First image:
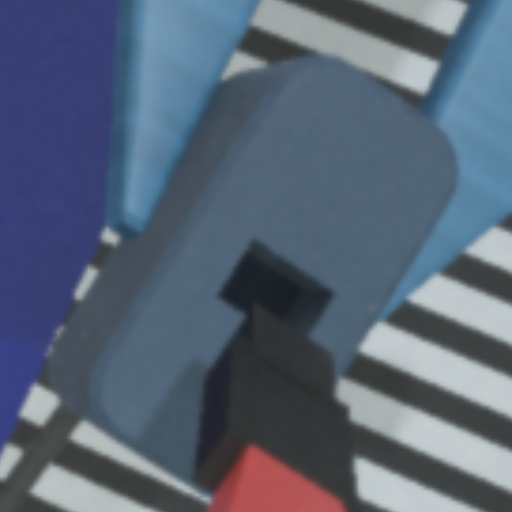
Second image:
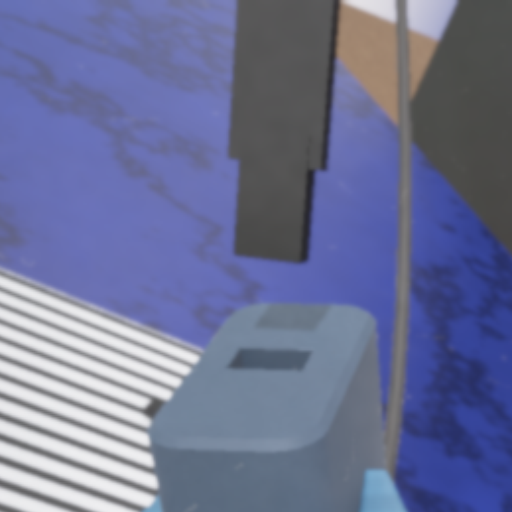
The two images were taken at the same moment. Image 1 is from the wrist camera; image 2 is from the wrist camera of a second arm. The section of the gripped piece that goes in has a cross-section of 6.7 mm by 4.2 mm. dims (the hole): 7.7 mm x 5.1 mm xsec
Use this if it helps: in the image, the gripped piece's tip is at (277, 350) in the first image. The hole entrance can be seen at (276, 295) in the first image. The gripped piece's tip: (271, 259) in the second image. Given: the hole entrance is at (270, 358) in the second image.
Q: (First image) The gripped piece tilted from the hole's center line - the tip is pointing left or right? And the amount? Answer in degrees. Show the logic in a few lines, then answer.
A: Tip at (277, 350)
30 mm back along its center line: (276, 500)
If it were straight, that would be at (412, 391)
The difference has a component of 127.4 px left
At about 16.84 px/mm, that's 127.4 / 16.84 = 7.6 mm
Its rear end leans asin(7.6 / 30) = 15° that way, so its tip points right
Answer: 15° right

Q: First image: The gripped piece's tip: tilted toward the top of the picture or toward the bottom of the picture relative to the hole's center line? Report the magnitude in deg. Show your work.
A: Tip at (277, 350)
30 mm back along its center line: (276, 500)
If it were straight, that would be at (412, 391)
The difference has a component of 108.0 px toward the bottom of the picture
At about 17.57 px/mm, that's 108.0 / 17.57 = 6.1 mm
Its rear end leans asin(6.1 / 30) = 12° that way, so its tip points toward the top of the picture
Answer: 12° up

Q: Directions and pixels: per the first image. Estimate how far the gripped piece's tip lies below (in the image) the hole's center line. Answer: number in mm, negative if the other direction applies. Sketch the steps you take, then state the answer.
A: Tip at (277, 350), hole at (276, 295)
Gap along the axis ≈ 9.2 mm
Pushed straight in, it lands at (246, 341)
Its miss has a component of 45.8 px toward the bottom of the picture
Scale that way ≈ 13.33 px/mm
Offset = 45.8 / 13.33 = 3.4 mm
Answer: 3.4

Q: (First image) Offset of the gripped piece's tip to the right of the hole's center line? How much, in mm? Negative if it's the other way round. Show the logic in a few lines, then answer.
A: Tip at (277, 350), hole at (276, 295)
Gap along the axis ≈ 9.2 mm
Pushed straight in, it lands at (246, 341)
Its miss has a component of 29.9 px left
Scale that way ≈ 12.84 px/mm
Offset = 29.9 / 12.84 = 2.3 mm
Answer: -2.3
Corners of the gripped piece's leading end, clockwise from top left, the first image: (254, 301), (333, 352), (300, 399), (221, 349)
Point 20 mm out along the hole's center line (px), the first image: (353, 310)
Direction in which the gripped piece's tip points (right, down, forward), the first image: [0.00, -0.29, 0.96]
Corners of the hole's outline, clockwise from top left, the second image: (240, 347), (313, 349), (301, 370), (226, 367)
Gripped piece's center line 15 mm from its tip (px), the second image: (282, 106)
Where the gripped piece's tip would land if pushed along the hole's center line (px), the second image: (281, 342)
